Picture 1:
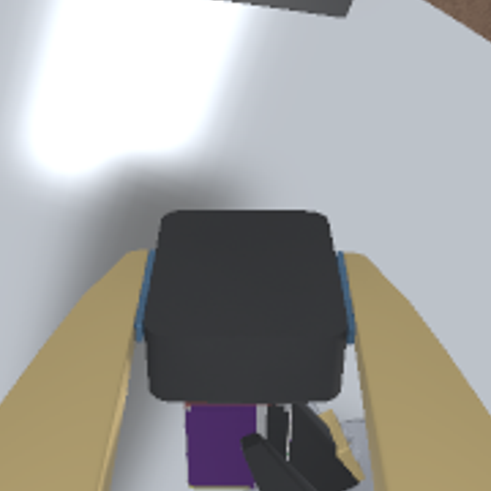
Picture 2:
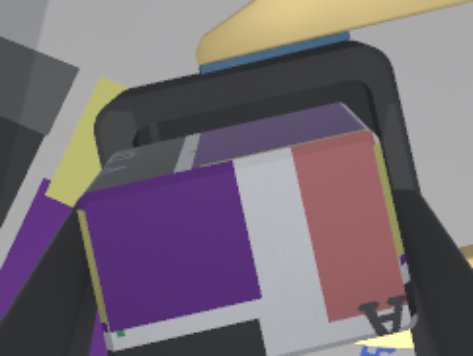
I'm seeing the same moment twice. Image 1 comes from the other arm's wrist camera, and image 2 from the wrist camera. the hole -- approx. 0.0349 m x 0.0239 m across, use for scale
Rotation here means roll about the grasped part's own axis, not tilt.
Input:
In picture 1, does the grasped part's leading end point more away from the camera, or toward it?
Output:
Toward
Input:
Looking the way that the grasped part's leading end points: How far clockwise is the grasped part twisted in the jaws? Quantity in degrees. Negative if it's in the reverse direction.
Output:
-11
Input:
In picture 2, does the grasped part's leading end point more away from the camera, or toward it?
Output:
Away
